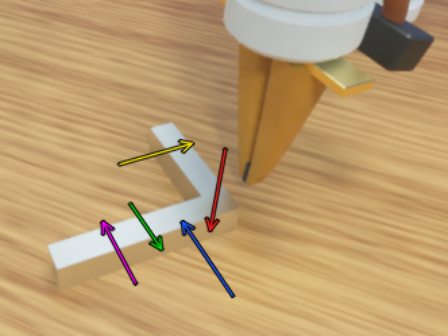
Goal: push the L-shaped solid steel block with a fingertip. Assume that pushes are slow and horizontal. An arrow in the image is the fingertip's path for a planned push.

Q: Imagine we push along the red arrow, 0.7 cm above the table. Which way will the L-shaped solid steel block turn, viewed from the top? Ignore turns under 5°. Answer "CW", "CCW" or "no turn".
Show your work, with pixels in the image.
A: The push goes from (225, 149) to (210, 230).
In the image, it goes mostly down.
The center of mass is at (162, 209). Projected to the push's height, it's at (161, 213).
The push's line passes right of the center of mass.
Pushing down, right of the center of mass, turns it clockwise.
Answer: CW
